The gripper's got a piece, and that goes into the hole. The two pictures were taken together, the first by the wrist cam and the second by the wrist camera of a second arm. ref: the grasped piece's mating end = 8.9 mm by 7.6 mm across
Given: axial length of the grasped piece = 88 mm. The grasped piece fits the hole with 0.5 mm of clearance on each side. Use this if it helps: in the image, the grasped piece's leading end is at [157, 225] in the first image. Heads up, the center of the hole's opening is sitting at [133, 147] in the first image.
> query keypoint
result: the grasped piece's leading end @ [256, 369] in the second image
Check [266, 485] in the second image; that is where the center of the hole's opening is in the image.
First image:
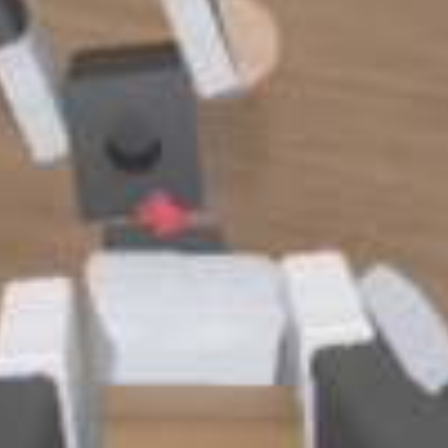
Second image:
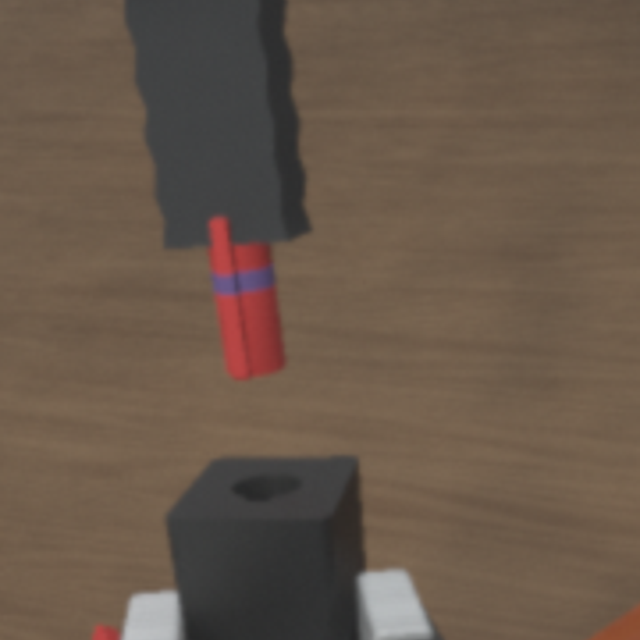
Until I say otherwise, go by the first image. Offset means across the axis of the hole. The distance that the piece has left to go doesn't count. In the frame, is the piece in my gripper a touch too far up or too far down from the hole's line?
down
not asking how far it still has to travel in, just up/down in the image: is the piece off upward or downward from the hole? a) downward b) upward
a
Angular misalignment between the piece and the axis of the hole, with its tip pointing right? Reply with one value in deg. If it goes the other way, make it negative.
-2
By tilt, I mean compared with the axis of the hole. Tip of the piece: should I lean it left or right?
Right.
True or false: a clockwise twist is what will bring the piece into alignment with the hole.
False
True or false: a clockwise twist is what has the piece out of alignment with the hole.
True
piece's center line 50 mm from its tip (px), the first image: [177, 335]
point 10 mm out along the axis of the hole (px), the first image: [133, 160]
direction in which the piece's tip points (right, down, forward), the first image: [-0.12, -0.31, 0.94]
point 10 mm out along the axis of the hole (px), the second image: [258, 406]
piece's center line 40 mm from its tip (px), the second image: [205, 9]
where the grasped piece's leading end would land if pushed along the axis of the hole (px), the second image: [266, 460]
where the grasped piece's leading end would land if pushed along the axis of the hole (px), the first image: [156, 206]
